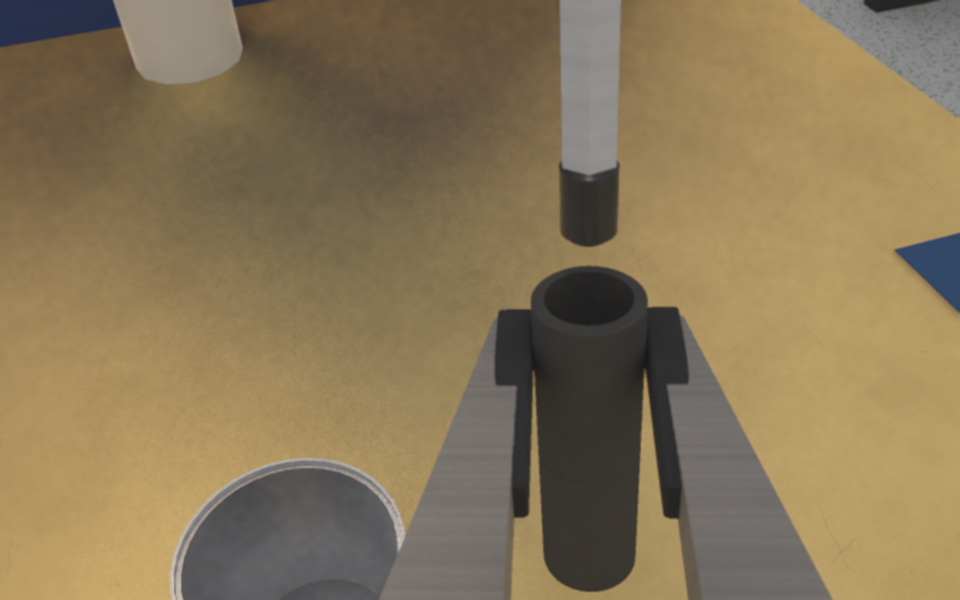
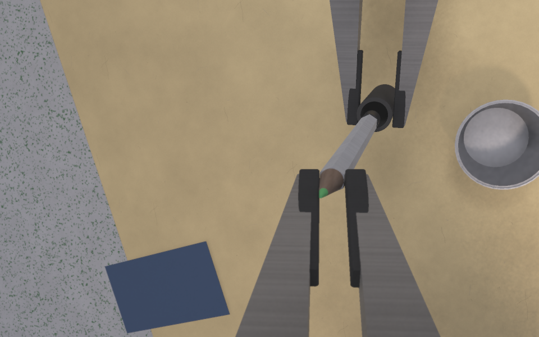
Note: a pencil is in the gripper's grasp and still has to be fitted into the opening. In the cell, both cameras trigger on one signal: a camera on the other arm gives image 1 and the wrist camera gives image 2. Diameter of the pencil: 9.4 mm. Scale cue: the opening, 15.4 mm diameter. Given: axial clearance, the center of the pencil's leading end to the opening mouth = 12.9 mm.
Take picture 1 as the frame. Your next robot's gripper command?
It's lined up and straight, so push it straight in.
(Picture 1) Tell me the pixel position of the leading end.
(588, 234)
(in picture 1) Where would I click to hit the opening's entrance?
(588, 297)
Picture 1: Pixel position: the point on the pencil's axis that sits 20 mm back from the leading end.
(589, 120)
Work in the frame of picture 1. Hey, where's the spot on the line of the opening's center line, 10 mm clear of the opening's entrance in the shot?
(588, 248)
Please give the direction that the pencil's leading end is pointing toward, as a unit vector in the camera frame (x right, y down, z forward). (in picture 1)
[0.07, 0.80, 0.59]
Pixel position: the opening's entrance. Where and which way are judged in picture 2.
(374, 114)
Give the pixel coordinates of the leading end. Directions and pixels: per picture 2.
(371, 118)
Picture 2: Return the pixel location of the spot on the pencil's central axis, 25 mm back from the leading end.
(366, 127)
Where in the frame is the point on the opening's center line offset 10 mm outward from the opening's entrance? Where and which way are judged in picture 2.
(372, 117)
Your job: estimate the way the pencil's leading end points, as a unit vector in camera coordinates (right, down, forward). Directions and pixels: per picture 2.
[0.30, -0.27, 0.92]
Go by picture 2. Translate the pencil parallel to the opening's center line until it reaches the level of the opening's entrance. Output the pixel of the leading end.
(374, 114)
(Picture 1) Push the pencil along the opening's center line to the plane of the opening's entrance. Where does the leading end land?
(588, 298)
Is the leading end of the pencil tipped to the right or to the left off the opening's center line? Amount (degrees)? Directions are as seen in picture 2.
0 deg
